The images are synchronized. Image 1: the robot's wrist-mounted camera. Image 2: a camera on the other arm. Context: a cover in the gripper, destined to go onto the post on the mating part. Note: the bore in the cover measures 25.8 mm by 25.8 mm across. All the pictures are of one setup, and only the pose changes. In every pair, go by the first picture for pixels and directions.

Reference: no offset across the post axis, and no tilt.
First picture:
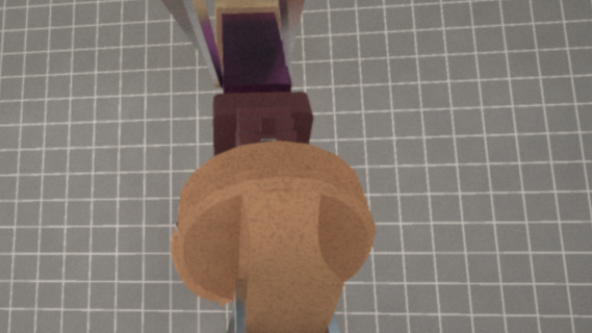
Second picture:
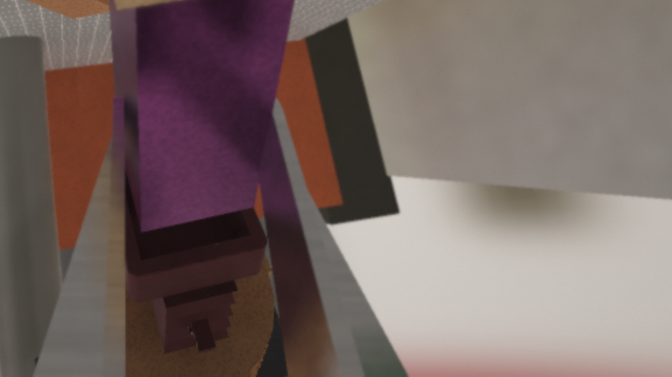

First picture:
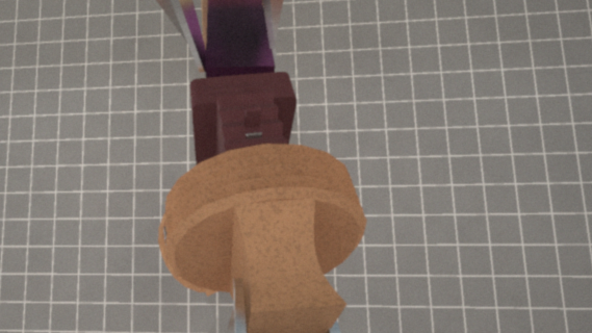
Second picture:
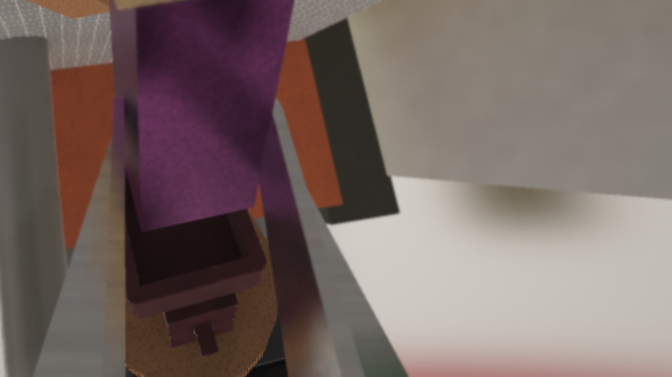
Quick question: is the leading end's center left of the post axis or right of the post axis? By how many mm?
Left, 0.9 mm
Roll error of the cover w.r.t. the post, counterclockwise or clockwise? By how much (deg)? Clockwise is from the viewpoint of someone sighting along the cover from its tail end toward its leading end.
0°
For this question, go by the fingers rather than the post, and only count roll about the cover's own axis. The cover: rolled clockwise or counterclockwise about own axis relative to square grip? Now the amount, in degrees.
0°
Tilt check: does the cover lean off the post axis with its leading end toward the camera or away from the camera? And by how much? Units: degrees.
Toward, 9°
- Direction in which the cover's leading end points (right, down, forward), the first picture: [-0.07, -0.79, 0.61]
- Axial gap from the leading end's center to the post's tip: 13.9 mm

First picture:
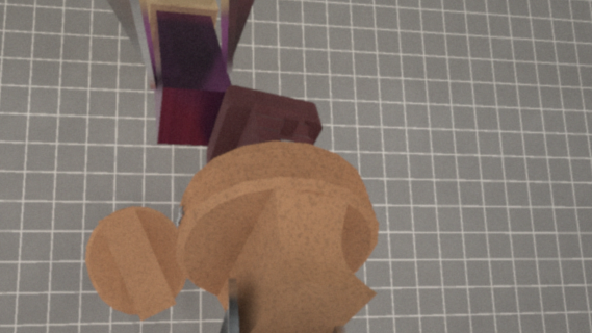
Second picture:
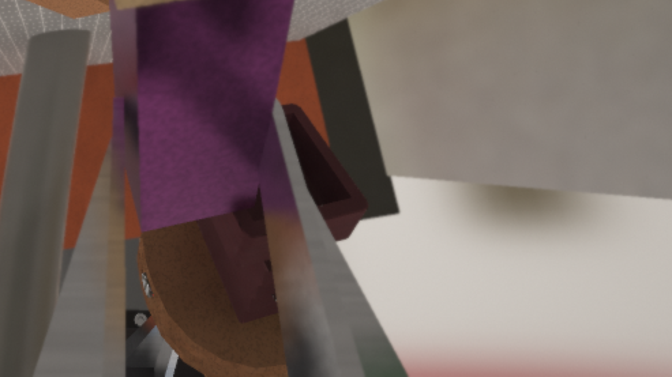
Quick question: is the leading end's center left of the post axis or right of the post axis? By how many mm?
Right, 22.1 mm
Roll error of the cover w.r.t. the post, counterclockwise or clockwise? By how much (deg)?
Clockwise, 5°
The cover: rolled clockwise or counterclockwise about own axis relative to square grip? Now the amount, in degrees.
Clockwise, 16°
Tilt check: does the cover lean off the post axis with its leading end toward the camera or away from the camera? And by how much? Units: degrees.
Away, 2°
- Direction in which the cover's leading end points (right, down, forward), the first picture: [0.03, -0.70, 0.71]
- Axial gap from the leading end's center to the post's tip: 4.5 mm

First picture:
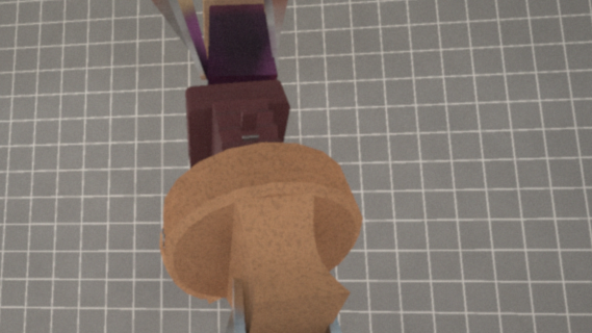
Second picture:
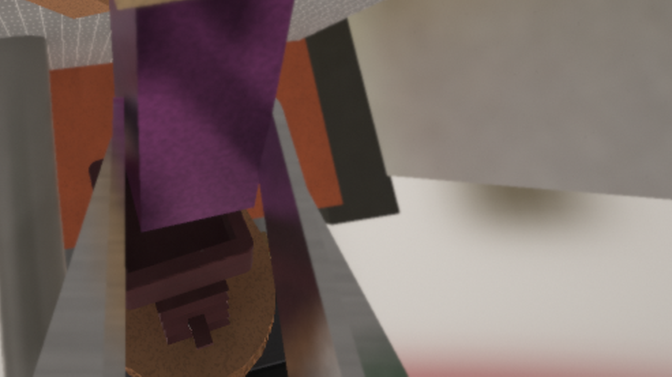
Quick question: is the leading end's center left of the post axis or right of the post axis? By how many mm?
Left, 4.0 mm
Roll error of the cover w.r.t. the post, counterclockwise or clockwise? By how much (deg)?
Clockwise, 1°
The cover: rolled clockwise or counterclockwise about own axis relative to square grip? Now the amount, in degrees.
Clockwise, 2°
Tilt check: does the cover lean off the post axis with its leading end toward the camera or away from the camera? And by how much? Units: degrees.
Toward, 5°
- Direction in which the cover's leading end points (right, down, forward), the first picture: [-0.10, -0.75, 0.65]
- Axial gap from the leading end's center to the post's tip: 10.6 mm

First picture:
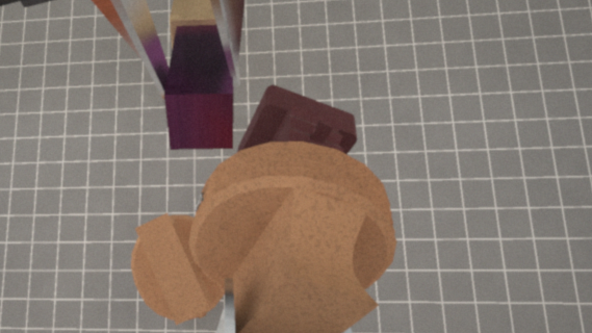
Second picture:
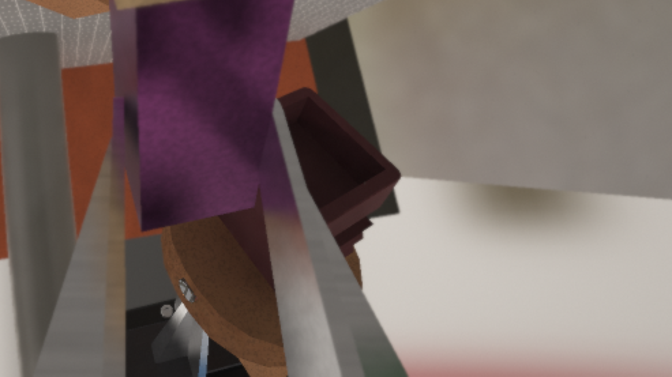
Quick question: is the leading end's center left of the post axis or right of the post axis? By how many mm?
Right, 34.0 mm
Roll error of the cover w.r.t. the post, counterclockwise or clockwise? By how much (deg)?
Clockwise, 19°
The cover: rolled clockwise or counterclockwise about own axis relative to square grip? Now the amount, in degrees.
Clockwise, 19°
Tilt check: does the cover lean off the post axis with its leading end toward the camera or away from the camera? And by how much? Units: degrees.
0°
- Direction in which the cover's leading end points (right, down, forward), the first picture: [0.20, -0.67, 0.71]
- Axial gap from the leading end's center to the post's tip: 5.2 mm

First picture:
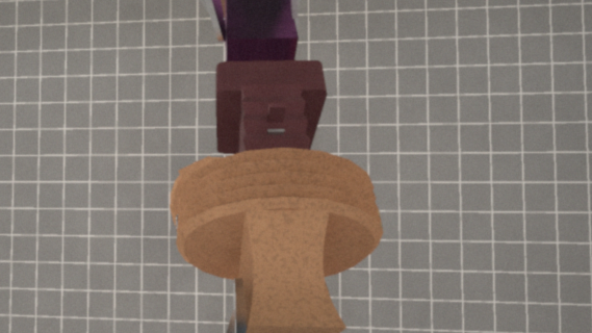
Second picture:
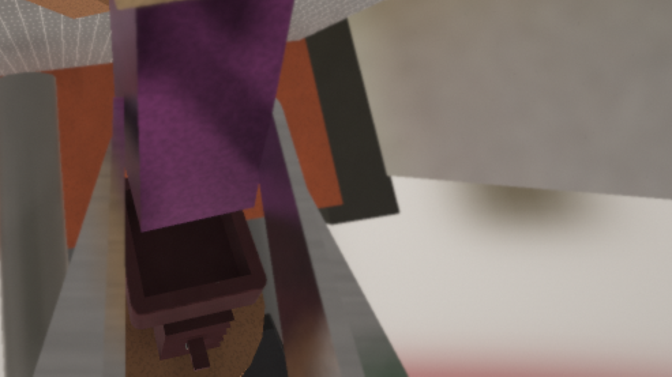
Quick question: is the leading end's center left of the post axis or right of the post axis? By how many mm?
Right, 0.8 mm
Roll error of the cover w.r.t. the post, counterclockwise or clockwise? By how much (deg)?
Counterclockwise, 1°
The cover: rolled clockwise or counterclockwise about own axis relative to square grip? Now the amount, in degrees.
0°
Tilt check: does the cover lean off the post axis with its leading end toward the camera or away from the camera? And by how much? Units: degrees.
Toward, 8°
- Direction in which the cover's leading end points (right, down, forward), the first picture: [0.04, -0.85, 0.52]
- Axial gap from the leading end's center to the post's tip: 20.6 mm
